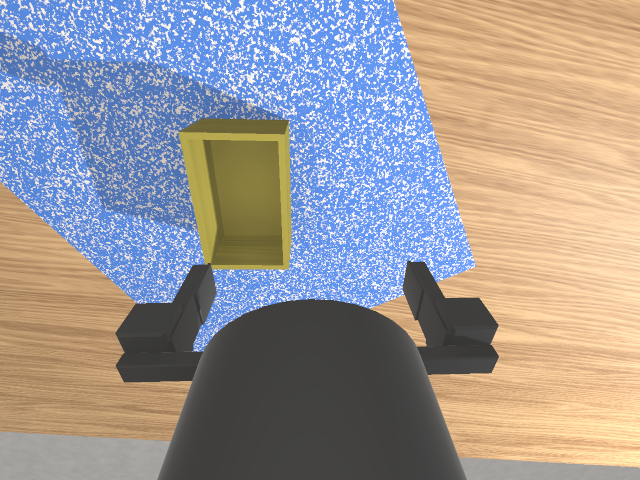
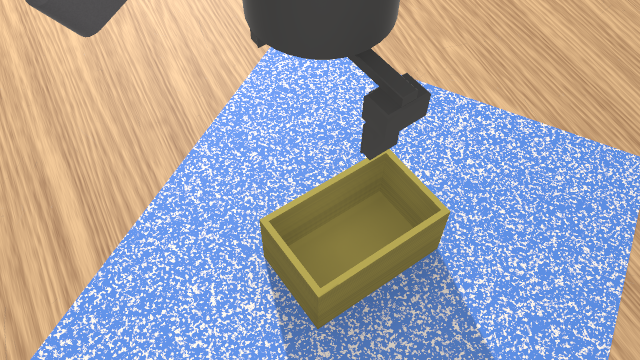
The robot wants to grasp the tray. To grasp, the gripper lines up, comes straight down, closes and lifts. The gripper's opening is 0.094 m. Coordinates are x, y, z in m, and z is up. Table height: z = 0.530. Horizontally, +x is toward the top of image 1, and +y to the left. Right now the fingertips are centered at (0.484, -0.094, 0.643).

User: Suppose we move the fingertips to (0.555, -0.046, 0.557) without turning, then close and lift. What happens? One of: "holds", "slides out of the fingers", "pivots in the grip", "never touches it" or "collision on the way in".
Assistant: never touches it
